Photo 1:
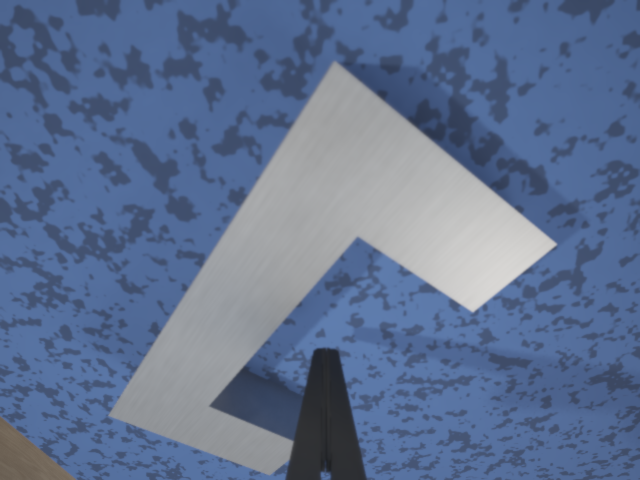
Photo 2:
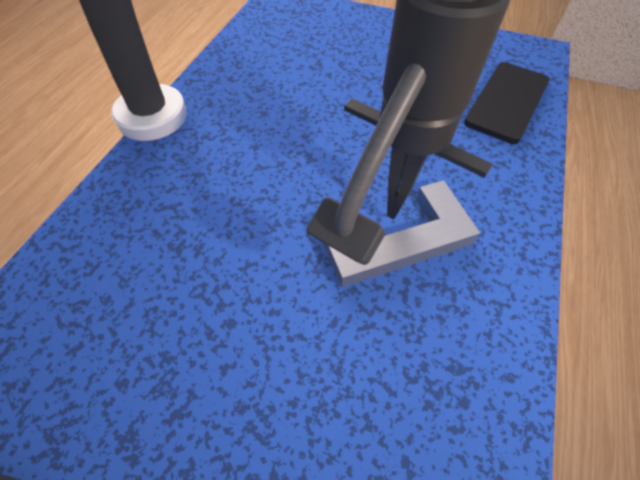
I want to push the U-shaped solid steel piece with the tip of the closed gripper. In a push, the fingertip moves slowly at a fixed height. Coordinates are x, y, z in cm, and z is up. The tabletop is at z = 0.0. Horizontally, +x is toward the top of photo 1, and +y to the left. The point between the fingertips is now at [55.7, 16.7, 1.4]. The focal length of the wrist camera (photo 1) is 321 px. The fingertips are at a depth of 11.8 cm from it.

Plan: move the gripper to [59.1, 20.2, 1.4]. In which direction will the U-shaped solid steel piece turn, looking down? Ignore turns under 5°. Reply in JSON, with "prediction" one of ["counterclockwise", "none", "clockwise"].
{"prediction": "none"}

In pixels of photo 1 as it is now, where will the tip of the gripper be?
[215, 275]

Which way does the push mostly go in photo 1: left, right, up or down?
left

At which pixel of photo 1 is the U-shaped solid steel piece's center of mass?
[272, 312]

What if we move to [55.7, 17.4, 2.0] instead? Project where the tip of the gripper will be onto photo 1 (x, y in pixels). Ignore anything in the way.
[306, 365]

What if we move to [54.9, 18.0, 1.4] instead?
[292, 367]

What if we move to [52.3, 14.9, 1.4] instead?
[367, 411]

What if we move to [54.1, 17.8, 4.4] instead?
[289, 464]

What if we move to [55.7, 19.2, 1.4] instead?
[257, 352]
